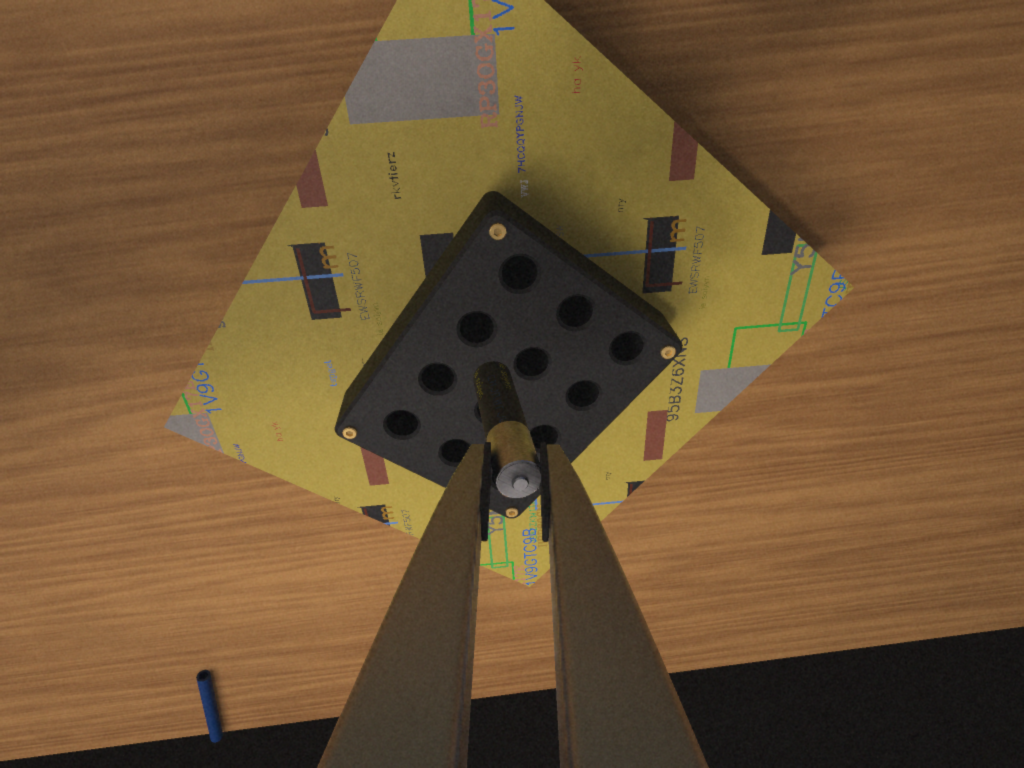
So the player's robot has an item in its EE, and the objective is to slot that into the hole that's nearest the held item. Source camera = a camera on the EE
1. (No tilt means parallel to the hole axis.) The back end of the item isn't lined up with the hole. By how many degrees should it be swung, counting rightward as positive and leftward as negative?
-5°

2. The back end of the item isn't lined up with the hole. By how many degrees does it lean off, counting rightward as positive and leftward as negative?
+5°

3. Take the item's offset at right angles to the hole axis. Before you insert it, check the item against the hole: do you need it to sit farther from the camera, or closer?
Farther

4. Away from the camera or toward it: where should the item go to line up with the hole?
Away from it

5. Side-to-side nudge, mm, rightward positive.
-3.5 mm
